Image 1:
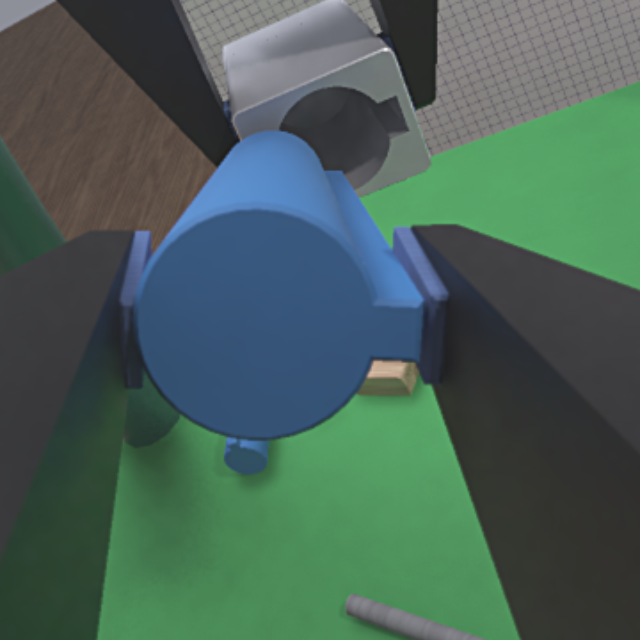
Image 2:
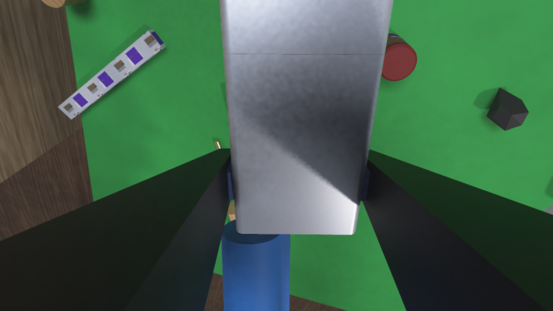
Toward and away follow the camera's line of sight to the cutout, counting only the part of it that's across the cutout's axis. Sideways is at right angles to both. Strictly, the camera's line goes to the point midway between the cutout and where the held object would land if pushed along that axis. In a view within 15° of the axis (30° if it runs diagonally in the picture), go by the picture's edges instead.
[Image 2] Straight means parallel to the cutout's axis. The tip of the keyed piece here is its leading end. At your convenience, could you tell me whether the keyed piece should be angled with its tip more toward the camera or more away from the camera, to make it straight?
Toward

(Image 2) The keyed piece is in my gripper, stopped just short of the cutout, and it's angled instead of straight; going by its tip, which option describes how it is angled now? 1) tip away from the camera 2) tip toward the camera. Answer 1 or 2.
1

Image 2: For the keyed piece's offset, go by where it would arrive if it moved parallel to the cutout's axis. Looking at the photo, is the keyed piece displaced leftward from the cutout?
Yes

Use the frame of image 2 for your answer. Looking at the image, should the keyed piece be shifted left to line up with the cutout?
No
